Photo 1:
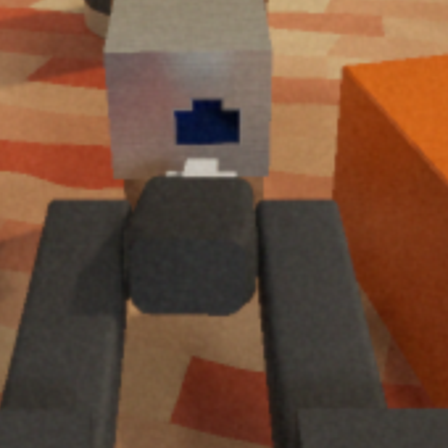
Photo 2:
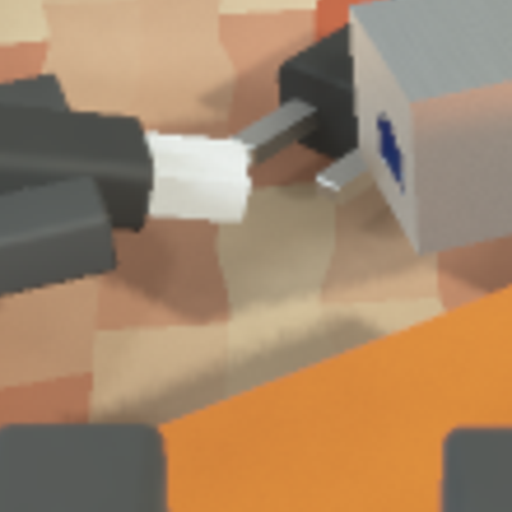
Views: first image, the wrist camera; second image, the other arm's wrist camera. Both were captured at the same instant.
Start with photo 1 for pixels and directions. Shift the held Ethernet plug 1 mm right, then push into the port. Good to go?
No. Tilt the held Ethernet plug's back end 2 degrees right and 18 degrees away from the camera, pivoting on its tip. Then make that move, and push it straight in.
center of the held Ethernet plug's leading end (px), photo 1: [201, 191]
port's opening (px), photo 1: [207, 127]
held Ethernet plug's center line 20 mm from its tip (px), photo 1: [196, 221]
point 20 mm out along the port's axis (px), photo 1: [209, 180]
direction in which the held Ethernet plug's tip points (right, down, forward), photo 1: [0.02, -0.28, 0.96]
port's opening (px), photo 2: [390, 153]
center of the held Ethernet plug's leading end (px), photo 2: [238, 182]
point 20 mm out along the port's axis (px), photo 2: [263, 181]
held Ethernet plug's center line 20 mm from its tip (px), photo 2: [107, 171]
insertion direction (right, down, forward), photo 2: [0.96, -0.24, 0.16]
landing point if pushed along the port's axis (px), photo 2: [388, 149]
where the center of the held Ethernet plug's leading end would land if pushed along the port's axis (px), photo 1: [200, 127]
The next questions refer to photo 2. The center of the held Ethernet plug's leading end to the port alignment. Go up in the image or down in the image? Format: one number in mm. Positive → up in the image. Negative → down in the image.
-1
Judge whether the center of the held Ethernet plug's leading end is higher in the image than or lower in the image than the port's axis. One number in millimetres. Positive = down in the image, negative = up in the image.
-1
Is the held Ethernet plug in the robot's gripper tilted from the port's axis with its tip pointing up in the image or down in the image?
down
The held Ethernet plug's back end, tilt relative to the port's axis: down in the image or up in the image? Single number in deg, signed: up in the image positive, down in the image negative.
16
